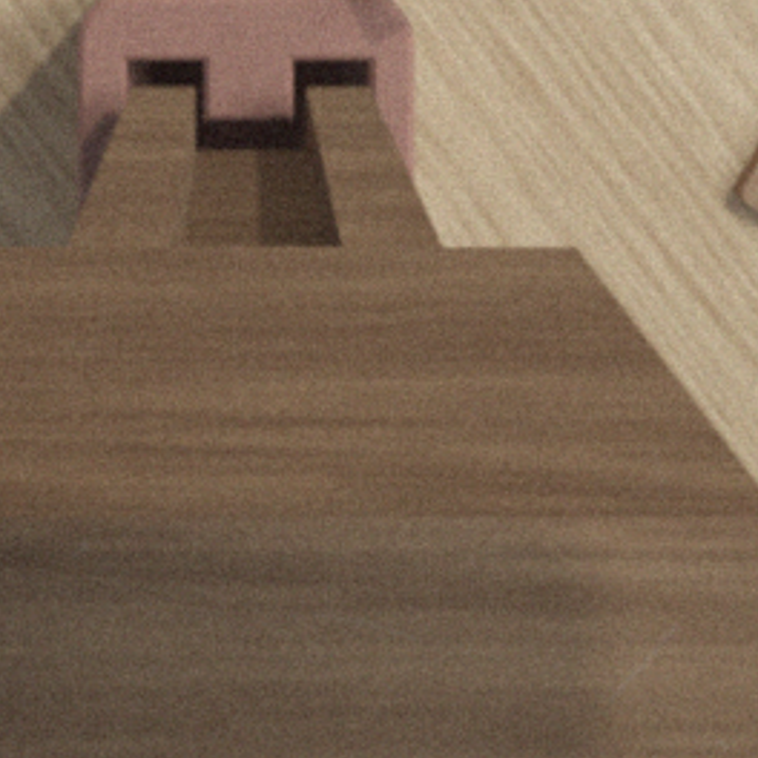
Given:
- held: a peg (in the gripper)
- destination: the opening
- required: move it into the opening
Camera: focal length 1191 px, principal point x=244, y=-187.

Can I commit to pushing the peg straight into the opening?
Yes. It's lined up and straight, so guide it straight in.
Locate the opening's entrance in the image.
x=248, y=183
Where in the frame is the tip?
x=250, y=203
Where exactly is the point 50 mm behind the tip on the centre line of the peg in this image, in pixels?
x=253, y=355
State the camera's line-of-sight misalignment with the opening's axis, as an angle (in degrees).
17.3°
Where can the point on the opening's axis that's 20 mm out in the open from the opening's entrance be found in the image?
x=248, y=228
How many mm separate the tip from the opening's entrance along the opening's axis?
7.5 mm
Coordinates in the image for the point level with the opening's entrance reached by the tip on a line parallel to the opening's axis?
x=250, y=188
